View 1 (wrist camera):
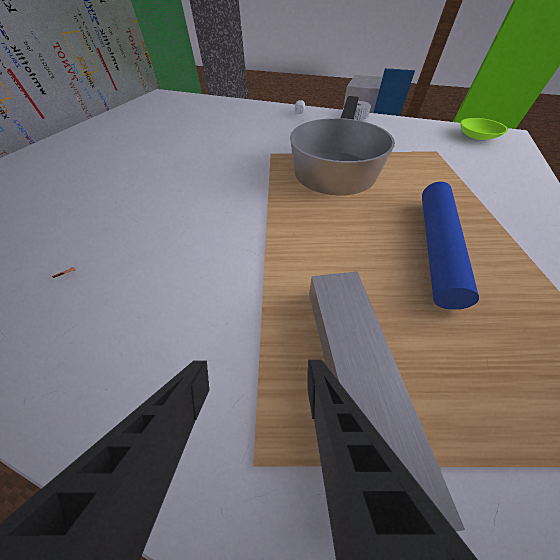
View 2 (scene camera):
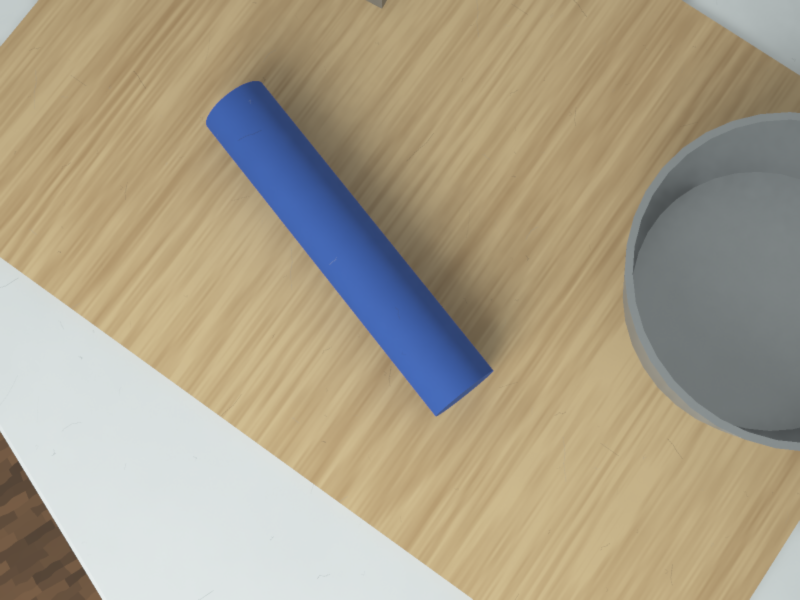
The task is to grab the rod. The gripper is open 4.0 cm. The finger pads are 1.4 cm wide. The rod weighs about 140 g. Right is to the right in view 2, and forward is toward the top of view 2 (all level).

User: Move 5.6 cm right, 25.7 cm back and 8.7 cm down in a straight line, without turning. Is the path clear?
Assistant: No
